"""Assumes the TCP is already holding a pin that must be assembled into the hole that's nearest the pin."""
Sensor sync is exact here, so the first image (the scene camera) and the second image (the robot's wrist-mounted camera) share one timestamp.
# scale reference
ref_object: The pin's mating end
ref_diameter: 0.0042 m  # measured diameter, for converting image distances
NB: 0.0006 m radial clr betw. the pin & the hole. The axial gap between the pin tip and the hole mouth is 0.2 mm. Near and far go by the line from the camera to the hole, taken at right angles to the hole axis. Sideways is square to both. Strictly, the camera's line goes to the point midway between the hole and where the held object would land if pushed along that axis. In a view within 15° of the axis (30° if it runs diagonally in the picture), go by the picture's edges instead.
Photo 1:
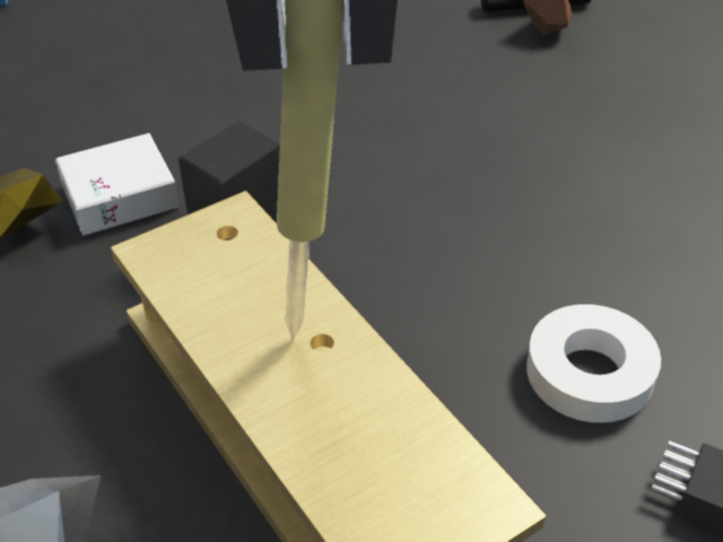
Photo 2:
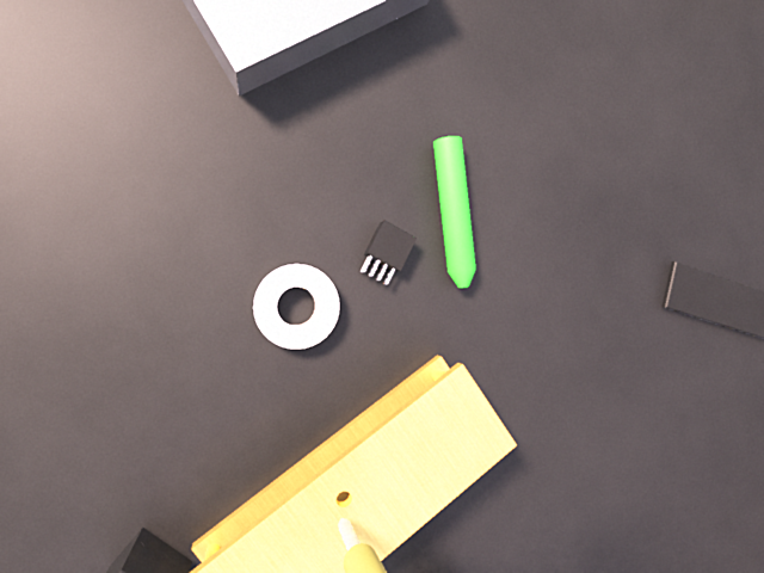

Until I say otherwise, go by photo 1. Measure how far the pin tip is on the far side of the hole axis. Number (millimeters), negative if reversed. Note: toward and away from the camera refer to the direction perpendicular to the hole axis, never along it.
1.5
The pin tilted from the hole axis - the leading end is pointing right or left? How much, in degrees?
5.5° left
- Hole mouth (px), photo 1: (322, 342)
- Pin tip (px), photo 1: (293, 339)
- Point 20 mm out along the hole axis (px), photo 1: (318, 279)
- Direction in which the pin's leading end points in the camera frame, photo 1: [-0.09, 0.71, 0.70]
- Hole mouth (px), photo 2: (344, 499)
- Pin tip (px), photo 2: (341, 518)
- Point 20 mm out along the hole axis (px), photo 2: (354, 525)
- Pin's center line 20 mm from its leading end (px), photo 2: (351, 541)
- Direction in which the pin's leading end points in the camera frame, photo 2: [-0.23, 0.11, 0.97]
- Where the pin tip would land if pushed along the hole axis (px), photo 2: (341, 518)
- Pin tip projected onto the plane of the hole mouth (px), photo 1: (293, 339)
